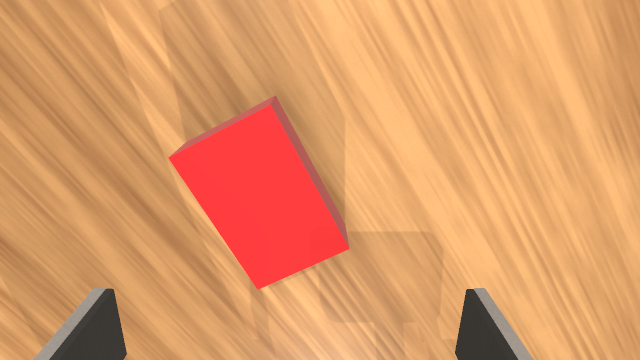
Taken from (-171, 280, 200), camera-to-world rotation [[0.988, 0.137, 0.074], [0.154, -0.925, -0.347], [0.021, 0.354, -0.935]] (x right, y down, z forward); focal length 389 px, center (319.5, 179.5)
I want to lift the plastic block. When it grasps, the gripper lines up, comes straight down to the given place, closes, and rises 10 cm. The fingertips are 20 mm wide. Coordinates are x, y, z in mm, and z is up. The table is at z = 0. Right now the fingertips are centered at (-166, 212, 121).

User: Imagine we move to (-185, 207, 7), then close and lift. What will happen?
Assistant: It's held firmly, and lifts cleanly.
